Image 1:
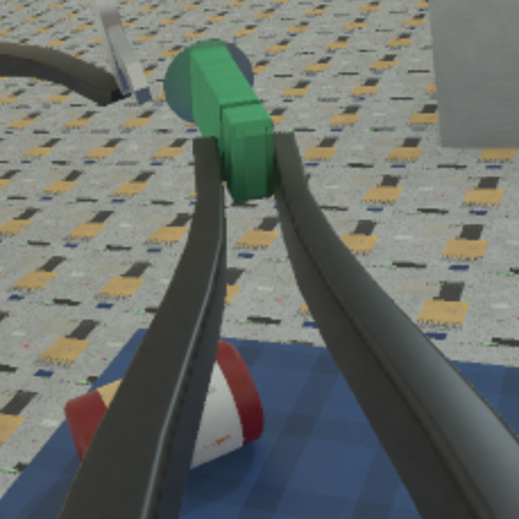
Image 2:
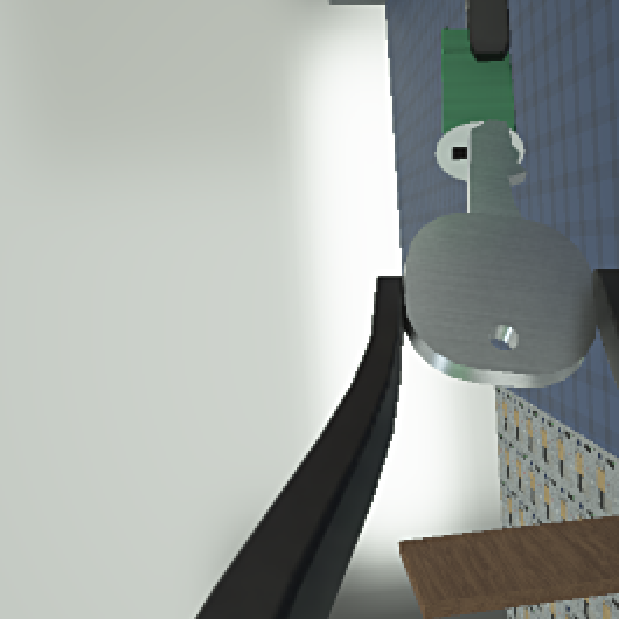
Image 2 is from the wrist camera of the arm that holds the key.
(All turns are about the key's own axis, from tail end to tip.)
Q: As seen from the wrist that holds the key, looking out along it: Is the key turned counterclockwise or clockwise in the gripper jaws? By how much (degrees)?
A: clockwise, 11 degrees

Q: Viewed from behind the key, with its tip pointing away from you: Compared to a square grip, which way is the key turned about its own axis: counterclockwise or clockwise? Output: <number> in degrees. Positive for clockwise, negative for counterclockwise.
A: 11

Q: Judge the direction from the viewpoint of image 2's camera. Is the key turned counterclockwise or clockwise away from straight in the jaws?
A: clockwise

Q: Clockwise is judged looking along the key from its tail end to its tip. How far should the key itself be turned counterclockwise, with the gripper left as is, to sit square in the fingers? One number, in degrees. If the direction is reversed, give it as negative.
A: 11
